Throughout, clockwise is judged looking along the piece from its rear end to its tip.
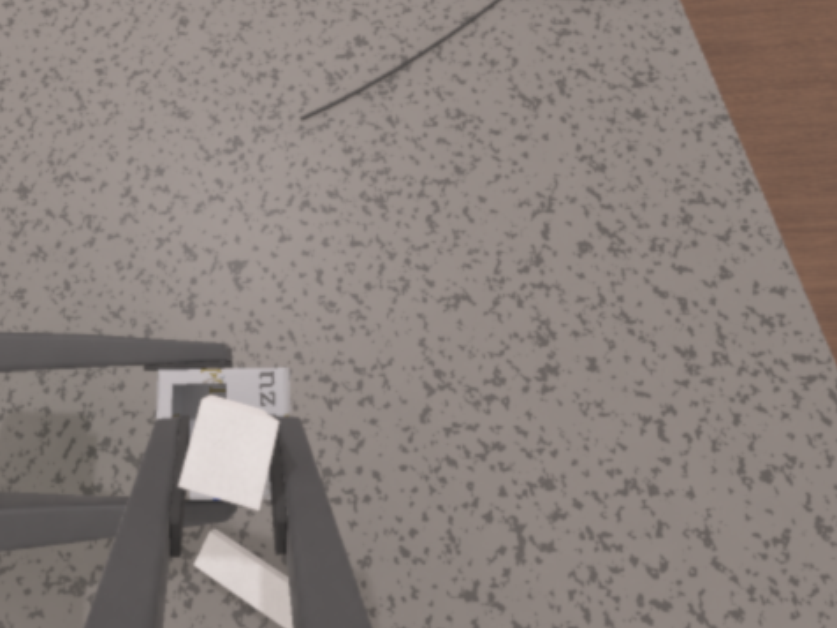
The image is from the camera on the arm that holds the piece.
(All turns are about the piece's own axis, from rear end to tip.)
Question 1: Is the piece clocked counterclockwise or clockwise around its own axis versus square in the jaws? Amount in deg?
15° clockwise
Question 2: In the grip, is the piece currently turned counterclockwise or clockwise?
Clockwise
